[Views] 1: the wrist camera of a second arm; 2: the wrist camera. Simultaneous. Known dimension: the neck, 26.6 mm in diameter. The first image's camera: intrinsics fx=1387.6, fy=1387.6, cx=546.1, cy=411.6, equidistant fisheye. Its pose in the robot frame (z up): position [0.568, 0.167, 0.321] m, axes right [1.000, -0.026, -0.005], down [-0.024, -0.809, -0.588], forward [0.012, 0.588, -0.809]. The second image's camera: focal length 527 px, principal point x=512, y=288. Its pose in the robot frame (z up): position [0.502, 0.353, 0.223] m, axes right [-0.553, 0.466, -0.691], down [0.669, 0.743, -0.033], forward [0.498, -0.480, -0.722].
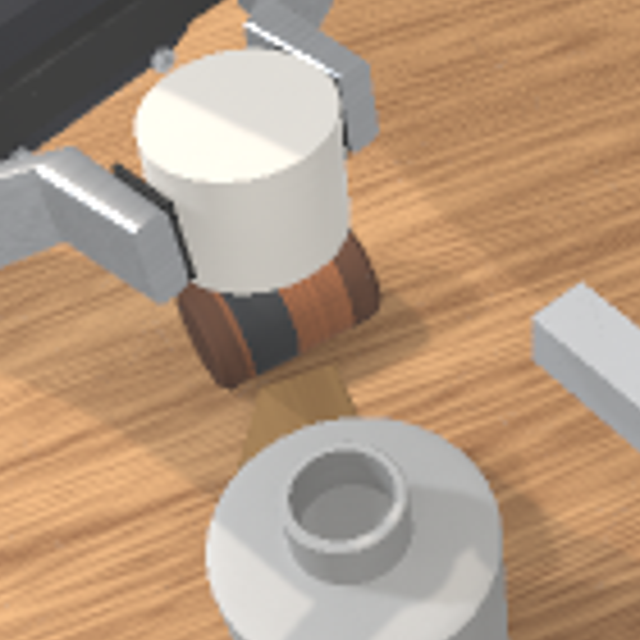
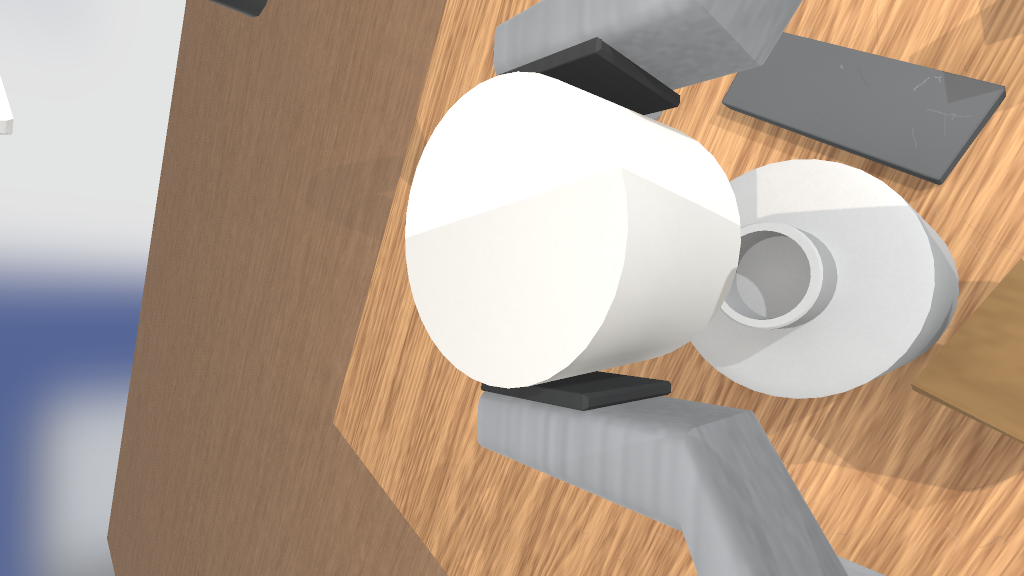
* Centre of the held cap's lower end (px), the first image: x=254, y=224
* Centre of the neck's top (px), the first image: x=341, y=494
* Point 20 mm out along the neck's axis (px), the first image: x=328, y=437
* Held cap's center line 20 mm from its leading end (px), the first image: x=239, y=130
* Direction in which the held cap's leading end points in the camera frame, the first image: [-0.04, 0.61, 0.79]
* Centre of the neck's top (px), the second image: x=761, y=275
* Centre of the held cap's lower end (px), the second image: x=622, y=243
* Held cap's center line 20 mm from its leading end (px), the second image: x=519, y=234
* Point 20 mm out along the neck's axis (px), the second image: x=728, y=270
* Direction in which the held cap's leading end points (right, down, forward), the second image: [0.70, -0.02, 0.72]
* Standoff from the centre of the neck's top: 74.1 mm
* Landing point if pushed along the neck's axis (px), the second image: x=792, y=273
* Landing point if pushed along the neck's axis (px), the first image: x=316, y=477
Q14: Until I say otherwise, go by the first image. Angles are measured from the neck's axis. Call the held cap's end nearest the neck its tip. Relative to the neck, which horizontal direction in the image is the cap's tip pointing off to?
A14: Left
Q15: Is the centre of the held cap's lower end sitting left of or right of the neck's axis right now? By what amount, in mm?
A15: Left, 4.2 mm
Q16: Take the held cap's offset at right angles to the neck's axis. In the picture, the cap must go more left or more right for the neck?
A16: More right
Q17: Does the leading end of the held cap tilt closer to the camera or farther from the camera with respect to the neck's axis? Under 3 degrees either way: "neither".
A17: neither
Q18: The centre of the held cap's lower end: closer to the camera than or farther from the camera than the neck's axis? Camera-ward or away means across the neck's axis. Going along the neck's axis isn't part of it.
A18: Farther
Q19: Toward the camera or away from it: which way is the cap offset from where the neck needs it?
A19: Away
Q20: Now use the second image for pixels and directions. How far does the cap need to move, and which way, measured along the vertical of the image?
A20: 1.7 mm toward the bottom
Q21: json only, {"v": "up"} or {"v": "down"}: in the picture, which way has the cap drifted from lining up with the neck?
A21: {"v": "up"}
